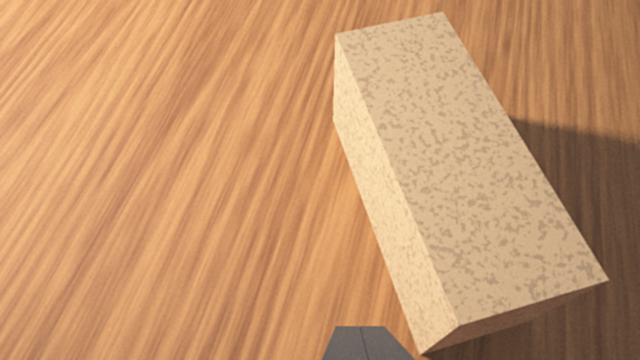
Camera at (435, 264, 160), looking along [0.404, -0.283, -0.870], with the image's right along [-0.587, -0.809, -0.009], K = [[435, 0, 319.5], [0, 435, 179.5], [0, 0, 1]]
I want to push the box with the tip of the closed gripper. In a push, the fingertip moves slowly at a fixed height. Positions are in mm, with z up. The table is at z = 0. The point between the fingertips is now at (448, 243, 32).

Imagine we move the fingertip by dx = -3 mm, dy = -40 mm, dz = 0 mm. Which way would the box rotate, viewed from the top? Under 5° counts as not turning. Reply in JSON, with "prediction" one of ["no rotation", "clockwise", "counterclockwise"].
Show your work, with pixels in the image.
The push goes from (359, 334) to (468, 261).
In the image, it goes mostly right.
The center of mass is at (431, 177). Projected to the push's height, it's at (435, 167).
The push's line passes below the center of mass.
Pushing right, below the center of mass, turns it counterclockwise.
Answer: {"prediction": "counterclockwise"}

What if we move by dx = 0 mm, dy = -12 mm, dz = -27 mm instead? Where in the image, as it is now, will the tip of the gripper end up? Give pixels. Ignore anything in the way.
(381, 327)
